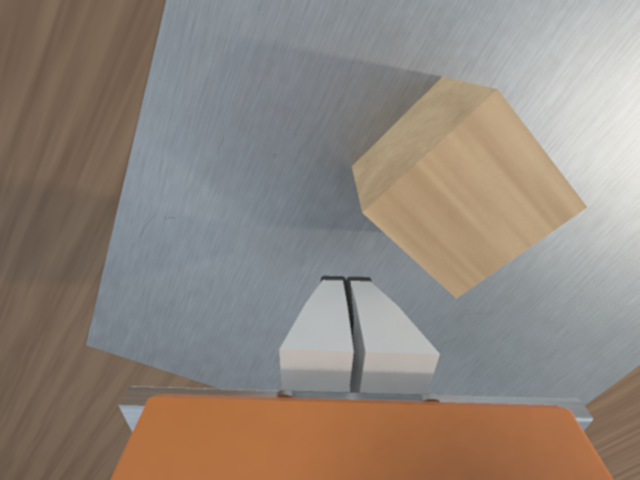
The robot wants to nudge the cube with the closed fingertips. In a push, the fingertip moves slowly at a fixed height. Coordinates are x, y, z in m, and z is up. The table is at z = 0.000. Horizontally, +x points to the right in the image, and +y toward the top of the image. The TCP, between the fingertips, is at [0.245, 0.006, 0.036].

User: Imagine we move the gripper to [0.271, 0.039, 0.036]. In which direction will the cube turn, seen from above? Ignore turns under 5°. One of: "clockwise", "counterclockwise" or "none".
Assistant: clockwise

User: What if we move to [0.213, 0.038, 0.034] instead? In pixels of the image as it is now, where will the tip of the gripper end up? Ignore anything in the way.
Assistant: [254, 209]
